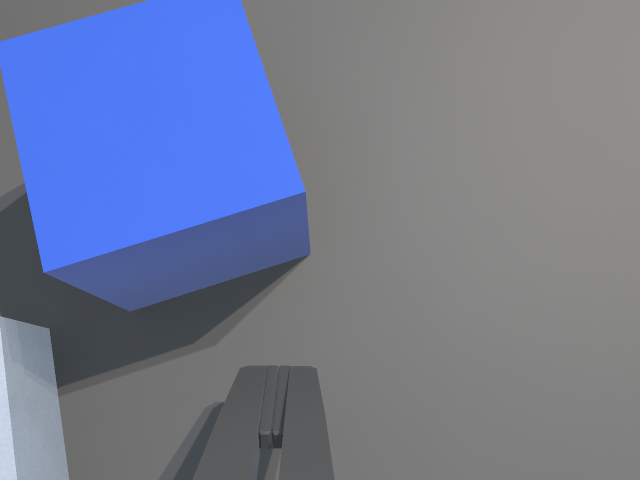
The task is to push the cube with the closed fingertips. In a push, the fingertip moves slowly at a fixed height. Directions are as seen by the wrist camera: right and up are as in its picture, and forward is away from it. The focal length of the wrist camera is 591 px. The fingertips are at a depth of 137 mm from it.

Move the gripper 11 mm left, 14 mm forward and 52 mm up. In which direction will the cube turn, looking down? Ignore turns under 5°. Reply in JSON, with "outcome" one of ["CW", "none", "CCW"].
{"outcome": "CCW"}

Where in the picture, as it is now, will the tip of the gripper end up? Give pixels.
(240, 156)

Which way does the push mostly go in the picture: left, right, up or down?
up

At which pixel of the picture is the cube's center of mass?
(175, 163)

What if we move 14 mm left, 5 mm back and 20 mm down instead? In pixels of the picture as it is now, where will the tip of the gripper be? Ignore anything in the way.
(213, 467)

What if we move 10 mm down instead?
(279, 414)

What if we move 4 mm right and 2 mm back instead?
(297, 373)
